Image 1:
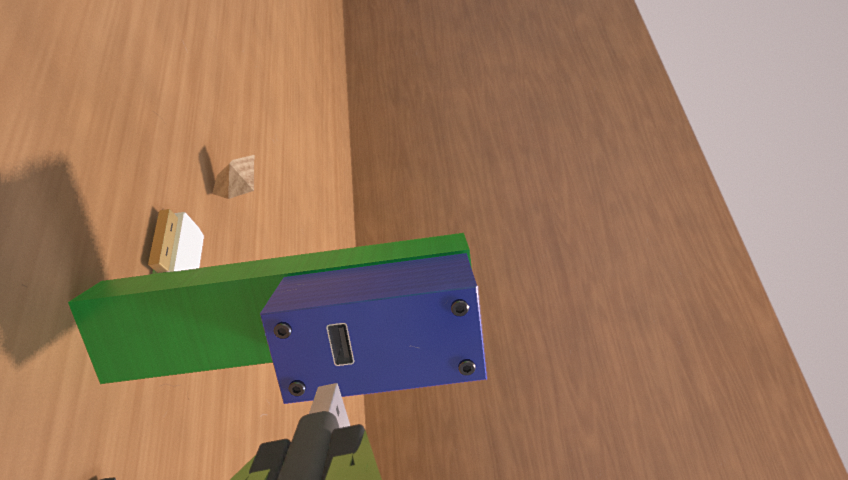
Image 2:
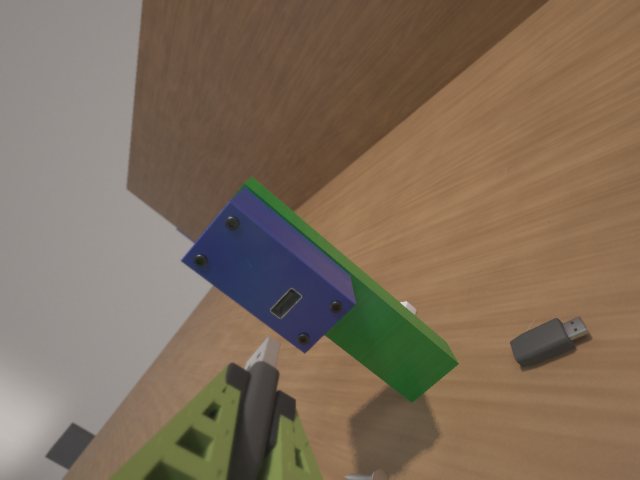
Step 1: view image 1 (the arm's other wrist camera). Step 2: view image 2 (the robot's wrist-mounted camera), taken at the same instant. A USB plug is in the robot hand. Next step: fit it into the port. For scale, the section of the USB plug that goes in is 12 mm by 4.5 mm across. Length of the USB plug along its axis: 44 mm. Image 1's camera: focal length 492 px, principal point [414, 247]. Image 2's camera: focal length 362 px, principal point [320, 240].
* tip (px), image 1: [334, 408]
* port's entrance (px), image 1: [340, 344]
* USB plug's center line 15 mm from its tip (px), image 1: [322, 453]
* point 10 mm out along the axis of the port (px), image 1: [335, 363]
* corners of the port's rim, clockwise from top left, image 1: [327, 325], [345, 323], [353, 362], [335, 365]
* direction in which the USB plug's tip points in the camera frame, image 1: [0.00, -0.27, 0.96]
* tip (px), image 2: [263, 352]
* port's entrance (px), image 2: [285, 303]
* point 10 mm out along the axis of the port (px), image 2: [283, 317]
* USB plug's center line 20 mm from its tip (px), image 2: [249, 405]
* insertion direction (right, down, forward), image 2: [-0.01, -0.32, 0.95]
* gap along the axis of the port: 32 mm
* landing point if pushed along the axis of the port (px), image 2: [275, 301]
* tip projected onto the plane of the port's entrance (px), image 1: [351, 336]
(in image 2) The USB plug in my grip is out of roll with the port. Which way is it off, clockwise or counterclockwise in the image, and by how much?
Counterclockwise, by 5°.
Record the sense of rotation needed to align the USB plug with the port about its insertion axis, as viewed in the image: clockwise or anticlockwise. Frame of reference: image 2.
clockwise
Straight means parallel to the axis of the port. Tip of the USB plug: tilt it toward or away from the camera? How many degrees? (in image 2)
Away, 2°
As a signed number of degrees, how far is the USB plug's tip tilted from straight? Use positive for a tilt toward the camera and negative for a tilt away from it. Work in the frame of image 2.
+2°
